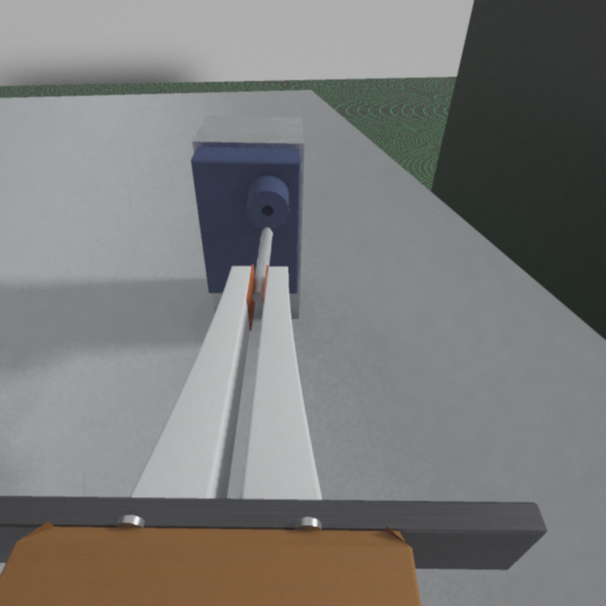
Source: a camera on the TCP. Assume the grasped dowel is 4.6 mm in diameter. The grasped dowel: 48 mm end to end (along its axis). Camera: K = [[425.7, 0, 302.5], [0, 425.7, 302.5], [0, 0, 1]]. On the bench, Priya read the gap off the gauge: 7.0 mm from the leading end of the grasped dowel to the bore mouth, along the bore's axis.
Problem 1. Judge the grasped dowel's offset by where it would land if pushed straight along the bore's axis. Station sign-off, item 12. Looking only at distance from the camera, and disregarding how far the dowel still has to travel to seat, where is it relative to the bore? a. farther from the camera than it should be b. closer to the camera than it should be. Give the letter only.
a

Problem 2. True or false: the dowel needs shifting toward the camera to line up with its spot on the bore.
True

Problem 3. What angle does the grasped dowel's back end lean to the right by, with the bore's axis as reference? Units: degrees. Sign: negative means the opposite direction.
-1
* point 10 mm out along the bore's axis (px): (266, 221)
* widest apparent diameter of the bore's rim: 12 px
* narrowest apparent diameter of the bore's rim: 11 px
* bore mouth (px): (267, 210)
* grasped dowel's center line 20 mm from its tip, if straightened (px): (265, 254)
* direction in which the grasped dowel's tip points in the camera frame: [-0.01, -0.61, 0.79]
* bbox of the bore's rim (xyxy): [261, 205, 273, 216]
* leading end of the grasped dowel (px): (267, 230)
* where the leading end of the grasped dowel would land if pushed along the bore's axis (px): (267, 222)
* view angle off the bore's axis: 26°

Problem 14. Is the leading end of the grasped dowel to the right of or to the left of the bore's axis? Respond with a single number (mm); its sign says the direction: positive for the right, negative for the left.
0.5
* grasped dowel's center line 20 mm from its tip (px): (264, 254)
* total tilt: 2°
